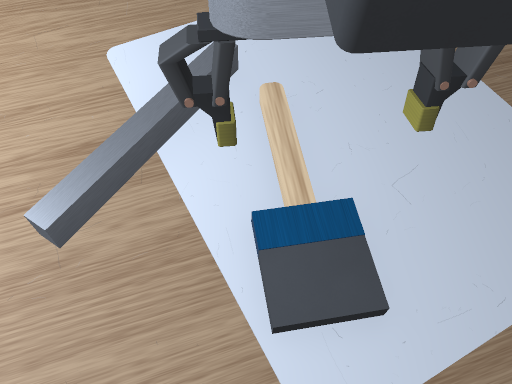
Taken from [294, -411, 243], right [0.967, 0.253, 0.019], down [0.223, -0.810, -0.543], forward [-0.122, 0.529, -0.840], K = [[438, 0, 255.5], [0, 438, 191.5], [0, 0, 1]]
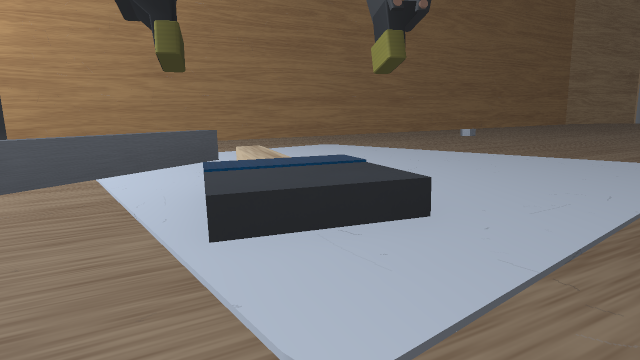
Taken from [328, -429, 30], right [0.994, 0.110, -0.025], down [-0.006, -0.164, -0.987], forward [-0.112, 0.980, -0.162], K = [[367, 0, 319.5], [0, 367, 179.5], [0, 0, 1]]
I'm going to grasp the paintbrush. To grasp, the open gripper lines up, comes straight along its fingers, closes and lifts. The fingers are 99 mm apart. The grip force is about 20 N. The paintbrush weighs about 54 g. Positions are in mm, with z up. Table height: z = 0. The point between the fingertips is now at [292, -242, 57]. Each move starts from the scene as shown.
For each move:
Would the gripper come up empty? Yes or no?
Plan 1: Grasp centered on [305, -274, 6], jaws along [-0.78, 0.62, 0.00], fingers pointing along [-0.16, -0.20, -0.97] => Yes
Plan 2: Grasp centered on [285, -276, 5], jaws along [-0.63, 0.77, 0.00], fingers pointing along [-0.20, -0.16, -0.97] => Yes
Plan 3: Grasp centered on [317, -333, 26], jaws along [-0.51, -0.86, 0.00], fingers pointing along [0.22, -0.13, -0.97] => Yes
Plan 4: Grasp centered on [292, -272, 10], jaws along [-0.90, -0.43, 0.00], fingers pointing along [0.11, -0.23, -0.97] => No
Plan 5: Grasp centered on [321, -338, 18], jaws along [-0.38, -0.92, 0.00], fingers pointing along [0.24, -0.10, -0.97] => Yes
